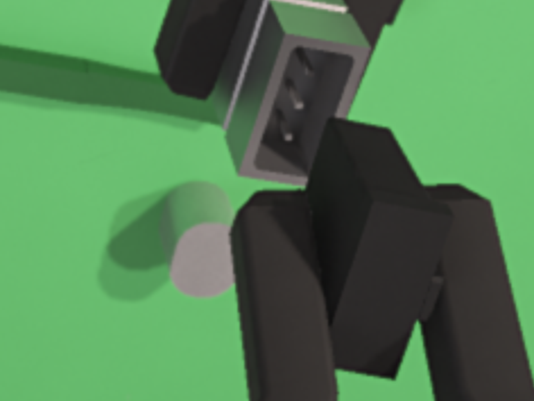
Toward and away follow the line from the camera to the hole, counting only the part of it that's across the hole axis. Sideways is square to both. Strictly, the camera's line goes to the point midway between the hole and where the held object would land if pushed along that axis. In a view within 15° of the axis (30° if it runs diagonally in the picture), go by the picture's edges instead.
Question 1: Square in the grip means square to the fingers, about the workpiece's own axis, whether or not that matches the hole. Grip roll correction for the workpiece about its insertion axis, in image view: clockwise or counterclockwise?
counterclockwise

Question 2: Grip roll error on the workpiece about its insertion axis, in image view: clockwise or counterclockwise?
clockwise

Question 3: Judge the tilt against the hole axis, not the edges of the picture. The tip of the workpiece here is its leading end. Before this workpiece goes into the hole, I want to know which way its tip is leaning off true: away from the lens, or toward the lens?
Away from the lens
